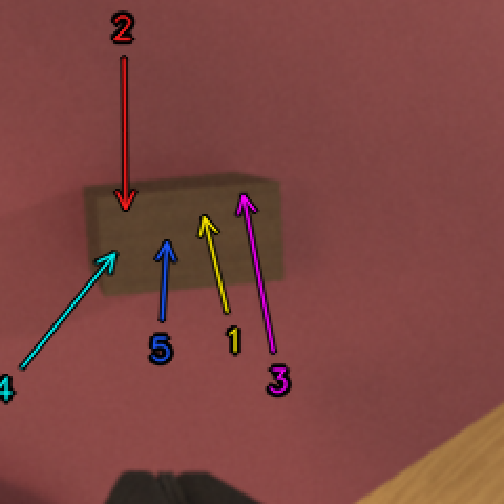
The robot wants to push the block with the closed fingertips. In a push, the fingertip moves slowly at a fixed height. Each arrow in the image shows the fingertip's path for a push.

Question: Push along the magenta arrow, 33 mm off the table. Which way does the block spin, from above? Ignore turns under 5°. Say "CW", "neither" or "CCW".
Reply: CCW
